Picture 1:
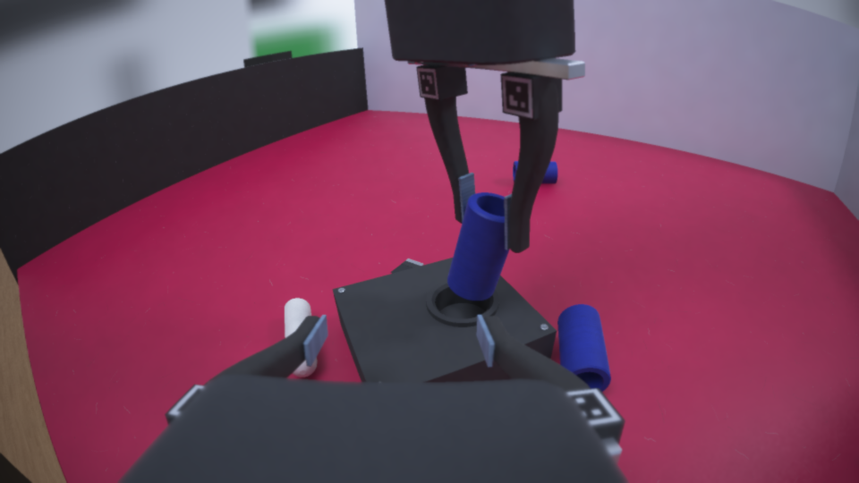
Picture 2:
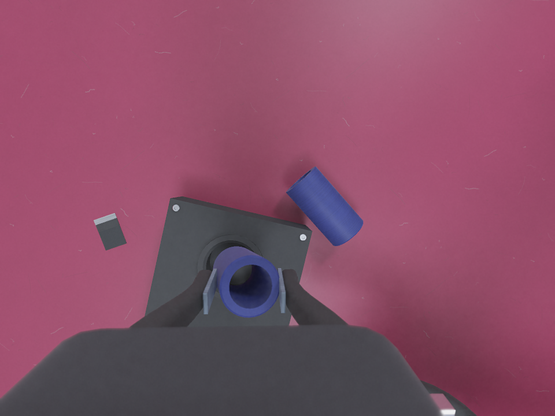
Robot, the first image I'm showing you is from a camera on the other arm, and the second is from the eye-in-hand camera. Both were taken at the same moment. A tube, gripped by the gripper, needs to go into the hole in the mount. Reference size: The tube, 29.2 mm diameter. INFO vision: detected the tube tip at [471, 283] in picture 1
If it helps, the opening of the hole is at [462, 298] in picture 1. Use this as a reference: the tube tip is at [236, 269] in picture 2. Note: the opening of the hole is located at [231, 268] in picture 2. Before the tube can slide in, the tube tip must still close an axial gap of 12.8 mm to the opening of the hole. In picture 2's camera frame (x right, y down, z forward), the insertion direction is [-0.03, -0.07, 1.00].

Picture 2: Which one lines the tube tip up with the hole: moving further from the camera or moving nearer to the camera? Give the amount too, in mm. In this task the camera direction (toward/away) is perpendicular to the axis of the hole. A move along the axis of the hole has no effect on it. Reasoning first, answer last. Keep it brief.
Picture 2: tip at [236, 269], hole at [231, 268]
Picture 1: tip at [471, 283], hole at [462, 298]
Let g be the gap along the axis, d the offset away from picture 2's camera, and s the offset to the right in picture 2
s ≈ 3.4 mm
In picture 2 it looks -0.4 mm out along the axis: 0.28 g + 0.96 d - 0.03 s = -0.4
In picture 1 it looks 9.0 mm out along the axis: 0.78 g - 0.23 d - 0.58 s = 9.0
Solving: g = 12.9 mm, d = -4.1 mm
Answer: 4.1 mm further

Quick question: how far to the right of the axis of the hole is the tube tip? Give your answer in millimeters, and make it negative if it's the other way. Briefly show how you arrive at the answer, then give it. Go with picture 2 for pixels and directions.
Tip at [236, 269], hole at [231, 268]
Gap along the axis ≈ 12.8 mm
Pushed straight in, it lands at [237, 264]
Its miss has a component of 5.0 px to the right
Scale that way ≈ 1.47 px/mm
Offset = 5.0 / 1.47 = 3.4 mm
Answer: 3.4

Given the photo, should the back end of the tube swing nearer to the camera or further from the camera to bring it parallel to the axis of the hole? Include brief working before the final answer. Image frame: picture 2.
Tip at [236, 269]
50 mm back along its center line: [249, 284]
If it were straight, that would be at [227, 297]
The difference has a component of 18.0 px nearer to the camera
At about 2.04 px/mm, that's 18.0 / 2.04 = 8.8 mm
Its back end leans asin(8.8 / 50) = 10° that way, so its tip points further from the camera
Answer: further

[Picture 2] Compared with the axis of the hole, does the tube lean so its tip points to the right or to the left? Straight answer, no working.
left

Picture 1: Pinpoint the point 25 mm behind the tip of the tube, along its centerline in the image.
[481, 250]

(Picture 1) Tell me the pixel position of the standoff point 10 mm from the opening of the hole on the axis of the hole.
[462, 285]

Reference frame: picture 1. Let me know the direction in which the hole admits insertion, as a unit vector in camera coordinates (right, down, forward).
[0.04, 0.87, 0.50]

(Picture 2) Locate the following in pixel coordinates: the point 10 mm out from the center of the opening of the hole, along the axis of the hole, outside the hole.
[229, 272]

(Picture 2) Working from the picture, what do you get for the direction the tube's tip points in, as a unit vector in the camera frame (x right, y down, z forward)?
[-0.24, 0.05, 0.97]

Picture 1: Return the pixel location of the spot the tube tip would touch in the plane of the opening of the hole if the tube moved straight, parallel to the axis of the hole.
[470, 300]
